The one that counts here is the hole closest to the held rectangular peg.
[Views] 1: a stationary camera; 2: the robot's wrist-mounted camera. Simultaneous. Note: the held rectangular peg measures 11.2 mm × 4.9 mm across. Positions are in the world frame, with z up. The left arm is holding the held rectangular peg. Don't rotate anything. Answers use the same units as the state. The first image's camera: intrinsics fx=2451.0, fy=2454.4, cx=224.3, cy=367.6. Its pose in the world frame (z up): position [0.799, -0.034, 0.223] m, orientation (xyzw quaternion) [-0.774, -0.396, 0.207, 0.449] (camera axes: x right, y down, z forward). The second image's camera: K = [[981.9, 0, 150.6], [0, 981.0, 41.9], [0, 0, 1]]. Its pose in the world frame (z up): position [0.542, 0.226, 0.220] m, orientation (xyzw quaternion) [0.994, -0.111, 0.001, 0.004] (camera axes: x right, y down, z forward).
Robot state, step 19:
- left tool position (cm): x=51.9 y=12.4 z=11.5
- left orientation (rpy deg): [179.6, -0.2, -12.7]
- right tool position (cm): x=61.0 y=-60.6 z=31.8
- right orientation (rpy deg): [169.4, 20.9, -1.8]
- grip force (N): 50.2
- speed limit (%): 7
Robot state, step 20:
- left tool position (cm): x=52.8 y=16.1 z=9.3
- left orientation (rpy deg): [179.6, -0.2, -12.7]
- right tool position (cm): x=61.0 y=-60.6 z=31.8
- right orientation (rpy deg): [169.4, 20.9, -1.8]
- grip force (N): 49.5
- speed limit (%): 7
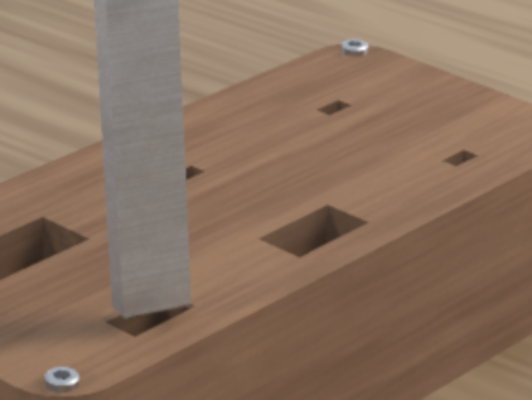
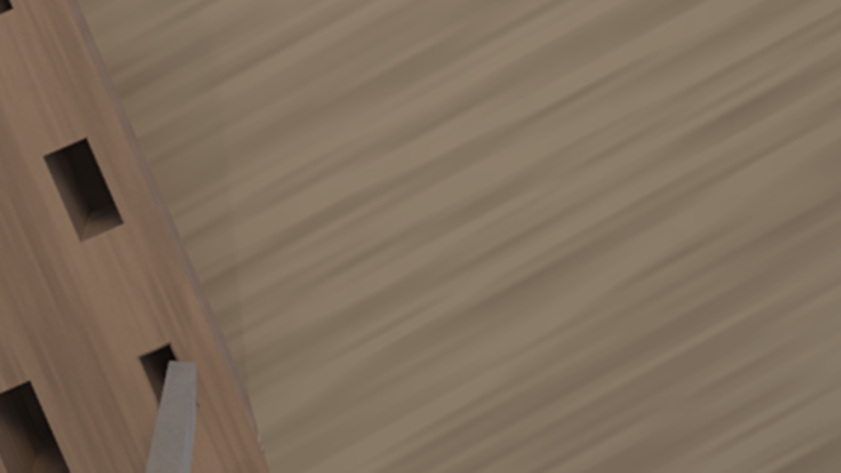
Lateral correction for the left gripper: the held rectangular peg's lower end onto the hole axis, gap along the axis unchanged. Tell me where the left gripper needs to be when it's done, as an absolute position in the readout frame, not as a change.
x=52.5 y=16.2 z=9.3
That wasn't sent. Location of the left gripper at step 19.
x=51.9 y=12.4 z=11.5
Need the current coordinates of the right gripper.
x=61.0 y=-60.6 z=31.8
